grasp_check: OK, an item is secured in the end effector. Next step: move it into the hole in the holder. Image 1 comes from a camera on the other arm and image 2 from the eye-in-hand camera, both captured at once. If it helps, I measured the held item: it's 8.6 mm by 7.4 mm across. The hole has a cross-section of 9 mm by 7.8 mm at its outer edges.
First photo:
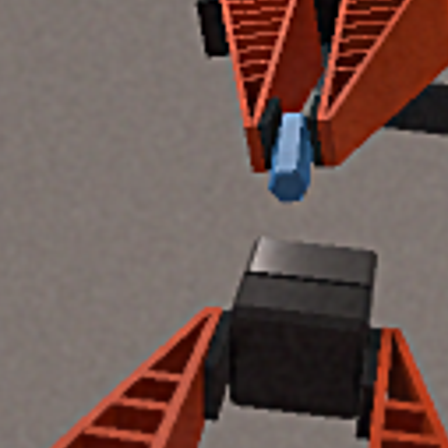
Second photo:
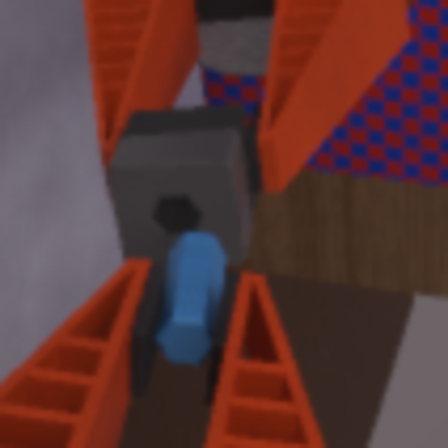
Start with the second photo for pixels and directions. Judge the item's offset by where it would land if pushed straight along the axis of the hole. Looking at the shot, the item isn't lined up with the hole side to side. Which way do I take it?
Left
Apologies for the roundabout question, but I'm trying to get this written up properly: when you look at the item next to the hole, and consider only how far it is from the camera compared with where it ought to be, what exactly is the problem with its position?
It's too close to the camera
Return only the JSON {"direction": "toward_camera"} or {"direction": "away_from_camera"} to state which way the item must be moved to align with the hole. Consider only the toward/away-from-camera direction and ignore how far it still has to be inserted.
{"direction": "away_from_camera"}
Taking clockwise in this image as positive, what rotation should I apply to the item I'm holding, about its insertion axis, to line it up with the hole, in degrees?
-12°
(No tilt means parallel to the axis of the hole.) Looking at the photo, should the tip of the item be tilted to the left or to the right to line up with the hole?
To the right.
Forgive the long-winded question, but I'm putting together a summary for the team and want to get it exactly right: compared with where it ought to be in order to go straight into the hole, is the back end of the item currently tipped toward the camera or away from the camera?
Toward
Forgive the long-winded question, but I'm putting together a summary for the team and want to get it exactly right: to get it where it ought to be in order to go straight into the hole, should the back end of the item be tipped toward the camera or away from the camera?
Away
